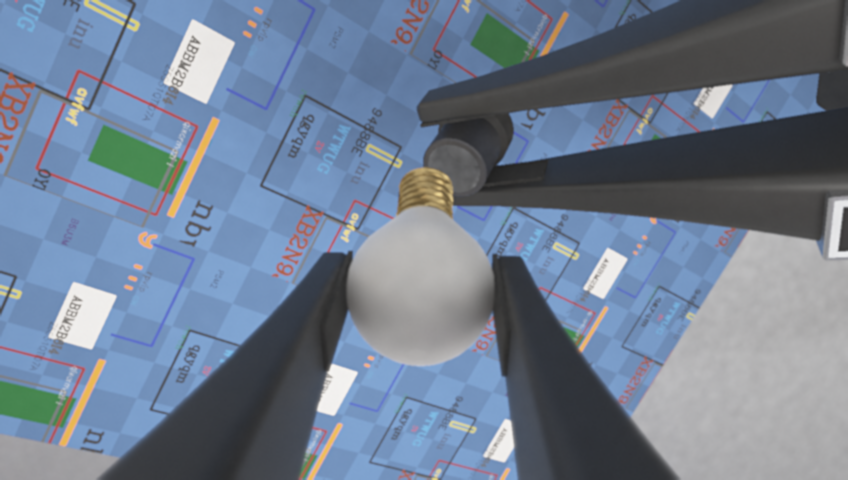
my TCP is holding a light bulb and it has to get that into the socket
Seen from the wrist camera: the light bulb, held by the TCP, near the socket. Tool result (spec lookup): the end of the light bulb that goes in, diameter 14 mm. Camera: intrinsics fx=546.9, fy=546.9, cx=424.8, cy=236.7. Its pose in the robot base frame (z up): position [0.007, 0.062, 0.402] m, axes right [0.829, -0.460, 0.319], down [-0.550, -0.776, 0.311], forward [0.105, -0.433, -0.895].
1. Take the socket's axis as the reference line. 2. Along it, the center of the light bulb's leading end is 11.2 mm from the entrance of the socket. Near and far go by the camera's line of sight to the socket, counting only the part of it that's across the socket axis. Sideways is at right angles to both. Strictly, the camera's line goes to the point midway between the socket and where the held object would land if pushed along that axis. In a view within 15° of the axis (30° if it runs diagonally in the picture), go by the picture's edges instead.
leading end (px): (426, 186)
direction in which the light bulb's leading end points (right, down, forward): [0.04, -0.75, 0.66]
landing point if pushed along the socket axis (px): (440, 163)
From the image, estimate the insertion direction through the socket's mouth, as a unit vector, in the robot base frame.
[0.70, 0.00, -0.71]
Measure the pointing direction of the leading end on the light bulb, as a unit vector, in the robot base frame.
[0.51, 0.28, -0.81]
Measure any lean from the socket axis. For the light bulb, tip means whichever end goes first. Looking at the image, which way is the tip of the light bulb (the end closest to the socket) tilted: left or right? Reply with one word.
left
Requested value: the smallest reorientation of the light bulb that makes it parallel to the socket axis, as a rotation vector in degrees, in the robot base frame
[-12, -12, -12]
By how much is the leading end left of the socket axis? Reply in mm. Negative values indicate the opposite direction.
3.7
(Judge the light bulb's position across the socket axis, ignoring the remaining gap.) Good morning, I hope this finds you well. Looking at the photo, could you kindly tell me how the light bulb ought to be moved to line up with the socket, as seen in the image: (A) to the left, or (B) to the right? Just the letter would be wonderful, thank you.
B
